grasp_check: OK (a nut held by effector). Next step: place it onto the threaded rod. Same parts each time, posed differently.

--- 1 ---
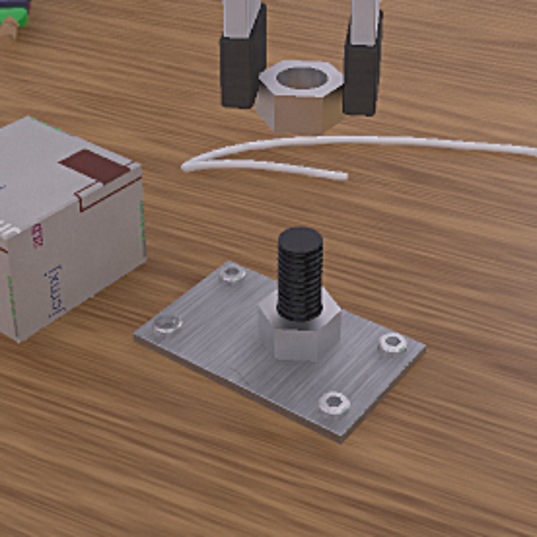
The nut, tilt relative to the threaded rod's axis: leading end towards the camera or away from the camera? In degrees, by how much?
0°

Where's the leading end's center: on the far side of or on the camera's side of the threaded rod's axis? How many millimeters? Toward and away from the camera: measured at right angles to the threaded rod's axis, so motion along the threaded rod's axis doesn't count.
0.0 mm

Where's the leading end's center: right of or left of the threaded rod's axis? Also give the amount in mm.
0.0 mm

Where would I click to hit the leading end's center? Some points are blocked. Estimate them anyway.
(301, 115)

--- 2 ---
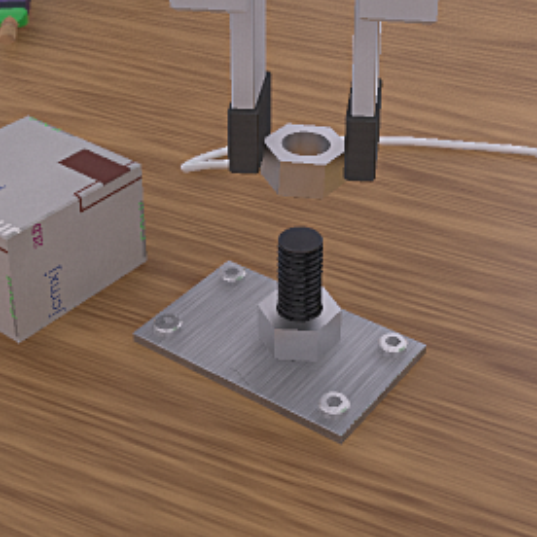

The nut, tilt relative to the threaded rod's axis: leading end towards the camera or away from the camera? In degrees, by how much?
0°

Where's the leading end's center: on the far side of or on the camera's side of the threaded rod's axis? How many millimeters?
far side, 5.3 mm

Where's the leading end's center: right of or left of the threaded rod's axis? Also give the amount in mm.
right, 0.6 mm

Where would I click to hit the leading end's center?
(303, 178)

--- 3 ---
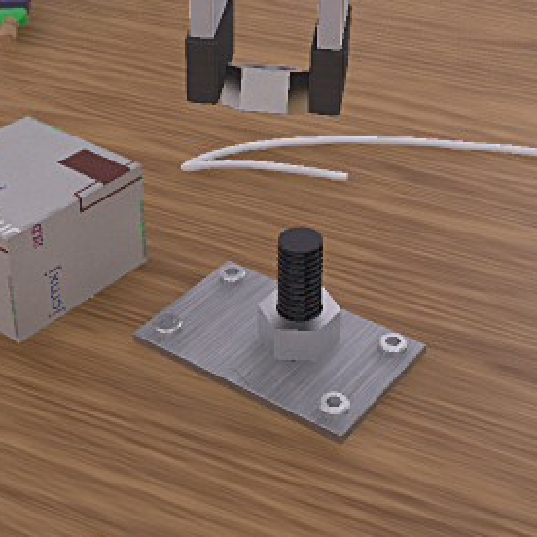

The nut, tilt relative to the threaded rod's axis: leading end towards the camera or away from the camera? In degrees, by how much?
towards, 21°

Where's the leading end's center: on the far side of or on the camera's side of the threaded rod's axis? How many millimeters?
far side, 1.4 mm

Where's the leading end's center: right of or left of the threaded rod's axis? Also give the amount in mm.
left, 7.0 mm

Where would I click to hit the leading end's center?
(267, 109)

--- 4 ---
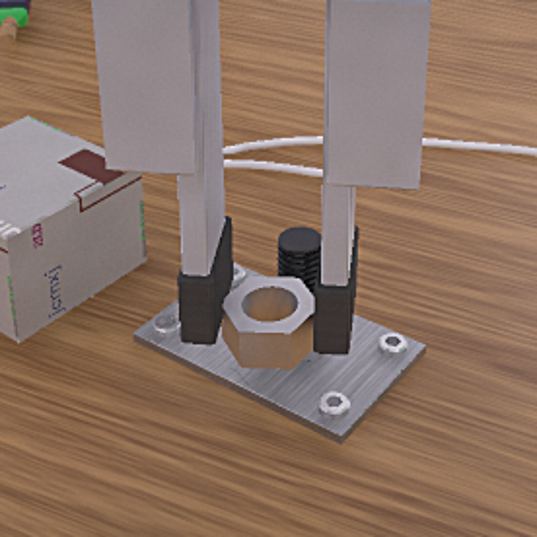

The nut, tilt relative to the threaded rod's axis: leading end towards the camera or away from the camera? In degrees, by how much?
away, 1°

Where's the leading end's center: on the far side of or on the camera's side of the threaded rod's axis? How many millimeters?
camera's side, 34.4 mm

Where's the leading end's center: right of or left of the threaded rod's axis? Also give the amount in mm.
left, 5.6 mm

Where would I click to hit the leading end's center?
(271, 340)

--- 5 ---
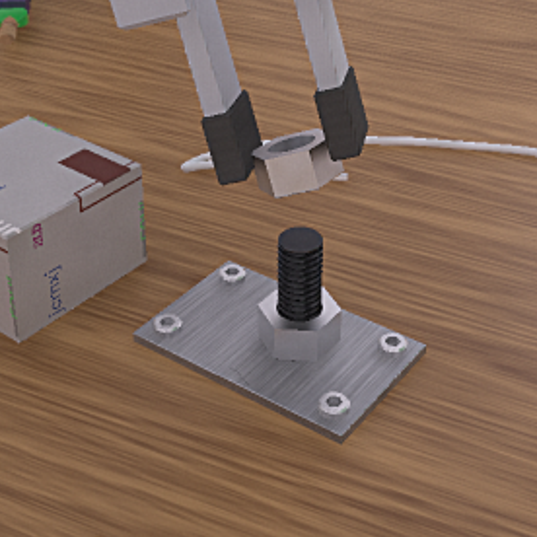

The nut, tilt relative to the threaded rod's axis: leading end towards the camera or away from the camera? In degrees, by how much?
towards, 14°

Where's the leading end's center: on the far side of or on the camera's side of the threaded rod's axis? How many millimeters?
far side, 1.7 mm

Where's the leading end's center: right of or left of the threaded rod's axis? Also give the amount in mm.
right, 0.2 mm

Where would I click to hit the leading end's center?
(302, 181)

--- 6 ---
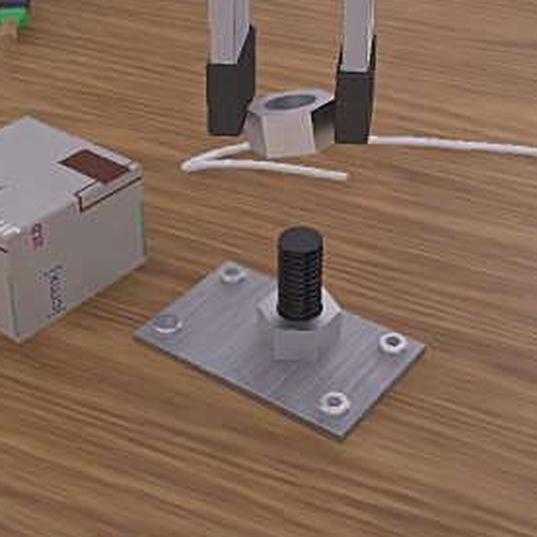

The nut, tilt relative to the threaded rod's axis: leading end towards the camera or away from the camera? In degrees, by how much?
towards, 12°

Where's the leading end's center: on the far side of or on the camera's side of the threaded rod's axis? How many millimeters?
camera's side, 10.4 mm

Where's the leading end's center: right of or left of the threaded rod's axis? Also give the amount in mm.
left, 1.0 mm

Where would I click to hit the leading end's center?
(296, 143)

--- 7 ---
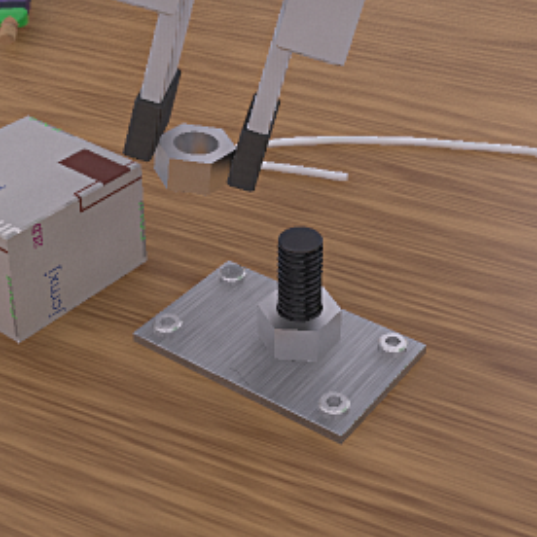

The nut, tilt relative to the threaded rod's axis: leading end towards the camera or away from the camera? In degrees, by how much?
away, 1°

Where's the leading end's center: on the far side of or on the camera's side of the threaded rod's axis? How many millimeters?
far side, 22.8 mm

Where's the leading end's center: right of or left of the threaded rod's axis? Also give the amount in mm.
left, 23.2 mm

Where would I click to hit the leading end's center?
(194, 175)

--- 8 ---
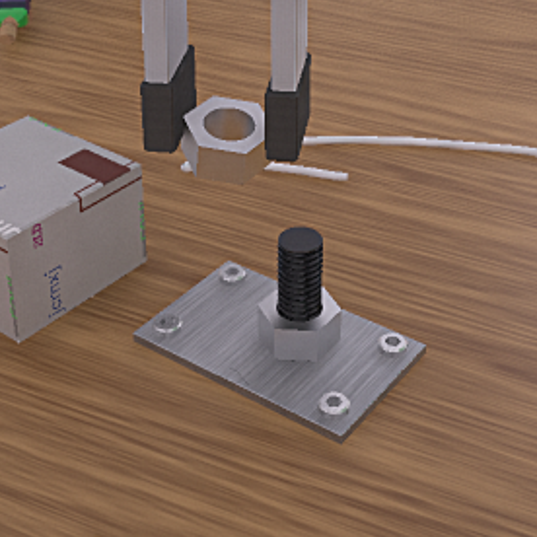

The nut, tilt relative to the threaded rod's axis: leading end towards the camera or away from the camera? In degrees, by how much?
away, 11°

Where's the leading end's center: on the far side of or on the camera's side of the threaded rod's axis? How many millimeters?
camera's side, 2.9 mm

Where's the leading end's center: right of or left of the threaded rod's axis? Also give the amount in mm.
left, 15.3 mm

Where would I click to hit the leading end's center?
(225, 156)
